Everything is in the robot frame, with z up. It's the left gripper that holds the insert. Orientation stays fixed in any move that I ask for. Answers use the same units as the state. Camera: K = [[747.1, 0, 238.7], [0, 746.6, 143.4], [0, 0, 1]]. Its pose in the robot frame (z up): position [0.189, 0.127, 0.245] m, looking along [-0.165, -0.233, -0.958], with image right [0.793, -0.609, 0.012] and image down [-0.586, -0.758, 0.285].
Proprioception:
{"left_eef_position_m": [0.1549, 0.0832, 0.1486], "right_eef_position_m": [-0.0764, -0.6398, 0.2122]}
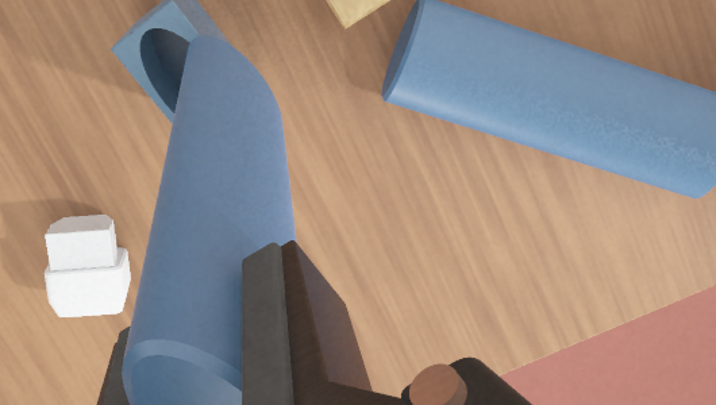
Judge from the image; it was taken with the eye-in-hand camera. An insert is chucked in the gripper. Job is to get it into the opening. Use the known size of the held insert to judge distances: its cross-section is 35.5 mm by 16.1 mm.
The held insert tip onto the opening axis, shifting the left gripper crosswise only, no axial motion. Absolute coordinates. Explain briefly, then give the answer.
Now at [0.1549, 0.0832, 0.1486]
Move by [-0.0094, 0.0079, 0.0000]
x: 0.1549 - 0.0094 = 0.1455
y: 0.0832 + 0.0079 = 0.0911
z: 0.1486 + 0.0000 = 0.1486
Answer: [0.1455, 0.0911, 0.1486]
